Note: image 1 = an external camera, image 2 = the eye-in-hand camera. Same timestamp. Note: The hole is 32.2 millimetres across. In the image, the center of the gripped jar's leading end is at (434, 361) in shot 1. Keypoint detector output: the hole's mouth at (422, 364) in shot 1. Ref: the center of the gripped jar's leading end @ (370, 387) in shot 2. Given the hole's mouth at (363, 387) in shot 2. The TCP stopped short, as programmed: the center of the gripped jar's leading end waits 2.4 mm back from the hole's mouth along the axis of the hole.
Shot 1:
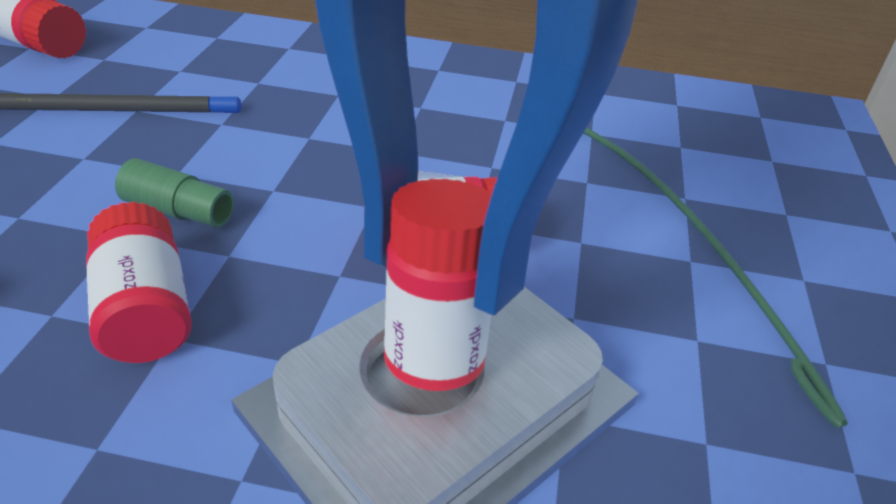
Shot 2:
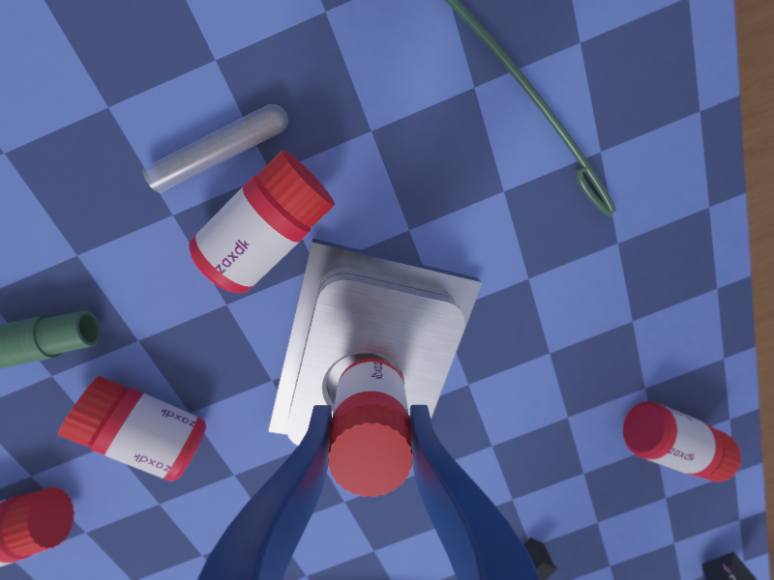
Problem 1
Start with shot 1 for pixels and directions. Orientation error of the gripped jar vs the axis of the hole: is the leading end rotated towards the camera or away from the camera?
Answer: towards
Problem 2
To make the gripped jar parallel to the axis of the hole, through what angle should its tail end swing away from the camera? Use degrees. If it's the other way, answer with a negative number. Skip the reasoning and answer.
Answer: -9
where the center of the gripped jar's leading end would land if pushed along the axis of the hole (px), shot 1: (434, 366)
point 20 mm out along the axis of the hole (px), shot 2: (366, 416)
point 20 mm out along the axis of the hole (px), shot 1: (424, 316)
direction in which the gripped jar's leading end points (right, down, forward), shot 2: [-0.03, -0.25, 0.97]
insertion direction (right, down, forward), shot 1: [-0.06, 0.76, 0.65]
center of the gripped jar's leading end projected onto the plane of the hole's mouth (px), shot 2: (370, 384)
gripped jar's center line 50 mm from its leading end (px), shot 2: (370, 458)
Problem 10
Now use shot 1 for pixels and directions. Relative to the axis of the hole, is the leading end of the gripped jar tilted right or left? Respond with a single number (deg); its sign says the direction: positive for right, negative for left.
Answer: -1
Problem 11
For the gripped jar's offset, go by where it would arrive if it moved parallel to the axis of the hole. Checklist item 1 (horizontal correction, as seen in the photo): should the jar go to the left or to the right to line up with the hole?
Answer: Left
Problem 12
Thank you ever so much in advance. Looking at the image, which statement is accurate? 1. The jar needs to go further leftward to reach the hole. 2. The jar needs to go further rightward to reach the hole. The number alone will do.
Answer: 1
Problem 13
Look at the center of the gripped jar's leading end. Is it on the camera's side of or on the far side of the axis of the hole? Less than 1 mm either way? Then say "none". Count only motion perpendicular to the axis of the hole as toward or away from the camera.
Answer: none
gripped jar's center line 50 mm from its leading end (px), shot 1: (446, 207)
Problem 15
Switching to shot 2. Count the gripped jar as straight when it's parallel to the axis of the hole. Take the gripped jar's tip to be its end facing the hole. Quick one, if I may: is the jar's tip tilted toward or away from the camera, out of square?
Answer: Away
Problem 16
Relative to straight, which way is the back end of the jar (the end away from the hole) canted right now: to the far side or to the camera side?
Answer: Camera side
